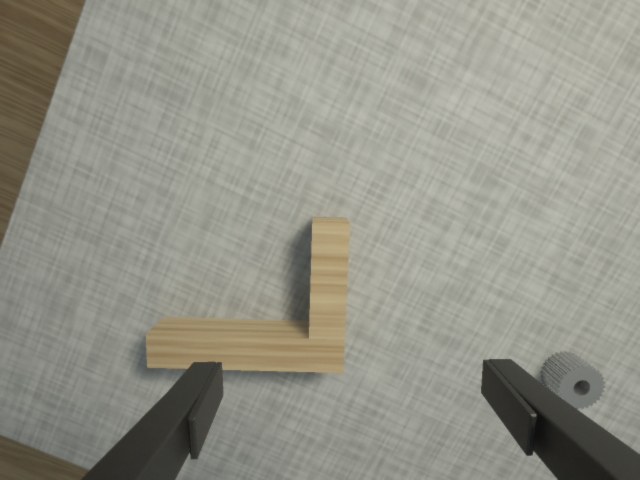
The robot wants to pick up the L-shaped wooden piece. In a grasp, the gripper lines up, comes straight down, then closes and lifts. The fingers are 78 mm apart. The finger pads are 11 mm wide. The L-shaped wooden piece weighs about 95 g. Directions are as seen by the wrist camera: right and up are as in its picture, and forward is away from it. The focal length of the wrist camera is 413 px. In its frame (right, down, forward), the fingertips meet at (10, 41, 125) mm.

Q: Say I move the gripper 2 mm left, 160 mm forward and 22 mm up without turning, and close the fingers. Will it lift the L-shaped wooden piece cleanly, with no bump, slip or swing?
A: Yes.

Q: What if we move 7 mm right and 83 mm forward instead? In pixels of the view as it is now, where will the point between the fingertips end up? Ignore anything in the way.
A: (353, 322)

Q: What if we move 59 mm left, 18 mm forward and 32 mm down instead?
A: (177, 452)

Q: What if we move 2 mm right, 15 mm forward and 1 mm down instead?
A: (355, 363)

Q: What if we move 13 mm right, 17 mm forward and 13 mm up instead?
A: (387, 324)

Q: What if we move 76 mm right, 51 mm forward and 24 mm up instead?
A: (520, 280)

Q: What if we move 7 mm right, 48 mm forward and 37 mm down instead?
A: (361, 427)

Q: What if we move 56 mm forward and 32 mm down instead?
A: (342, 408)
